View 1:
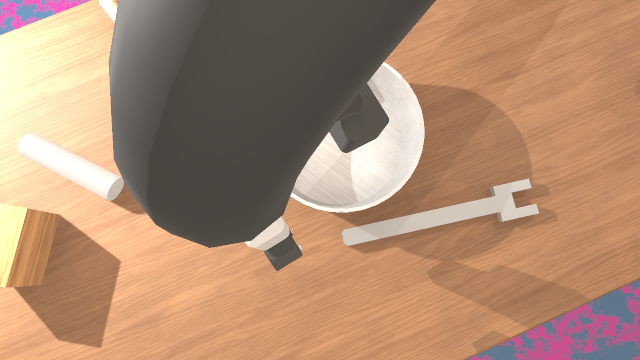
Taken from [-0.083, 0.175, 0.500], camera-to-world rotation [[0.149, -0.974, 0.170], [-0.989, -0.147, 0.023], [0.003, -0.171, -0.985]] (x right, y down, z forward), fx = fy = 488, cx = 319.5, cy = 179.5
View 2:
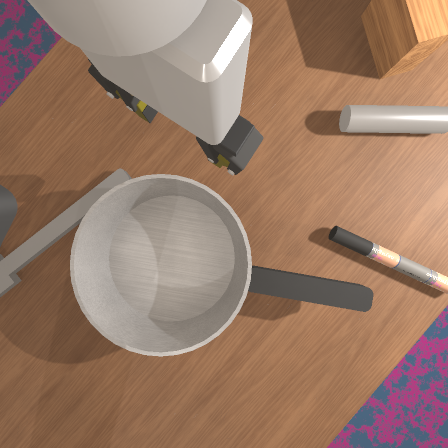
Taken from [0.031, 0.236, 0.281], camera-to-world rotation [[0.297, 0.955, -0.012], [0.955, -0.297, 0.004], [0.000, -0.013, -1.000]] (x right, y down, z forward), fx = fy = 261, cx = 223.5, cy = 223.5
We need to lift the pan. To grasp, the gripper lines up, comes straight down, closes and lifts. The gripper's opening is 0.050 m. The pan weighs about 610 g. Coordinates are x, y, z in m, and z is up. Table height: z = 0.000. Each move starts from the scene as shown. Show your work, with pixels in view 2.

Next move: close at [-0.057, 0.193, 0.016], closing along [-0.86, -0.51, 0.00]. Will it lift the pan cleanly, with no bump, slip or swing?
Open fingertips: [140, 141] and [176, 173]
Their height above the table: 0.016 m
Way in: a finger hits the pan at [163, 174].
Answer: No.

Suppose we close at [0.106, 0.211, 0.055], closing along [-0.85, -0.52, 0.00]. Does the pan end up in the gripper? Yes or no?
Open fingertips: [201, 300] and [244, 338]
Their height above the table: 0.055 m
Way in: clear.
Between the pads: nothing. They close 0.003 m short of it.
Answer: No
